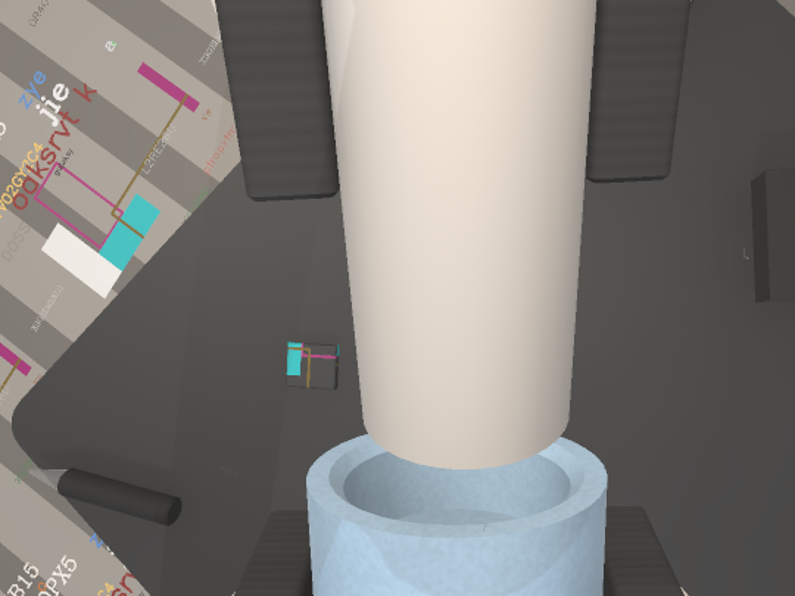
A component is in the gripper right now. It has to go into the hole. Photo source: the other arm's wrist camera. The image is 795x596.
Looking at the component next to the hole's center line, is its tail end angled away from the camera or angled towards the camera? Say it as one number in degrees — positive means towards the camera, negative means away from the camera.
15

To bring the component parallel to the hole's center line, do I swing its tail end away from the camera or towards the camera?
Away

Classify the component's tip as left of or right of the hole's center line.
Right

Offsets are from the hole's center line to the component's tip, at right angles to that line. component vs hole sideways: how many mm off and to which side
1 mm, right

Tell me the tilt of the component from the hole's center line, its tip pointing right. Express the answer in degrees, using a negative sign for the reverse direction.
1

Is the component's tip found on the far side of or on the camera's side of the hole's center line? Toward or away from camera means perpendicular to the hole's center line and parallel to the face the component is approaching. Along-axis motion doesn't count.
Camera's side

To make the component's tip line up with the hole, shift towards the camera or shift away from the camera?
Away

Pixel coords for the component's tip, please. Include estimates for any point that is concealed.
(465, 407)

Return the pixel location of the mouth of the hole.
(456, 466)

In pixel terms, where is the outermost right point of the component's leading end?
(567, 405)

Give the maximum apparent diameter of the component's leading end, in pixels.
205

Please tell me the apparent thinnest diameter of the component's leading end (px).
107

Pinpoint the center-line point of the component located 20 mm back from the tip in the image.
(462, 236)

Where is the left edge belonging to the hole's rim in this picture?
(344, 467)

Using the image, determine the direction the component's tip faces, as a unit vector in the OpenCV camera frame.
[0.02, 0.90, 0.44]

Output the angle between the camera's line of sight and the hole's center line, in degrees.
68

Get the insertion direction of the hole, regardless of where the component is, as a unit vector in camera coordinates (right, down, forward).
[0.01, 0.98, 0.20]

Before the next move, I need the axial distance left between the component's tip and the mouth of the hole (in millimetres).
9

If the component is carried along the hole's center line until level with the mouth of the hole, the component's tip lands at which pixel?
(466, 480)

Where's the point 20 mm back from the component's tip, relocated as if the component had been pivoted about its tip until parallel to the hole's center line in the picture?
(464, 229)

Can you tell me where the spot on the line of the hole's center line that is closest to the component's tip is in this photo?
(455, 397)
